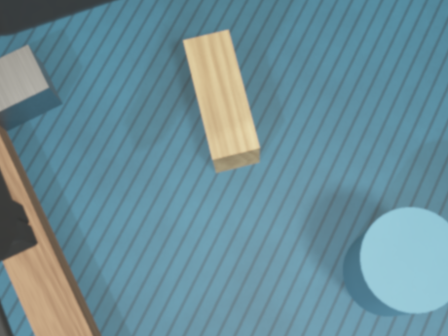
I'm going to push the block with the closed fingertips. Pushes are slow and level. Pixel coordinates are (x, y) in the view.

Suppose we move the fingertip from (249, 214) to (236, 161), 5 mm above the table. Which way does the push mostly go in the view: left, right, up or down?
up

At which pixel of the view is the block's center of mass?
(222, 102)

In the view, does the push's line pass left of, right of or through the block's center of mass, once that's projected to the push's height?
Through it

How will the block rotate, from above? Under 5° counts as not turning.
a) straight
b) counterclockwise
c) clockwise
a
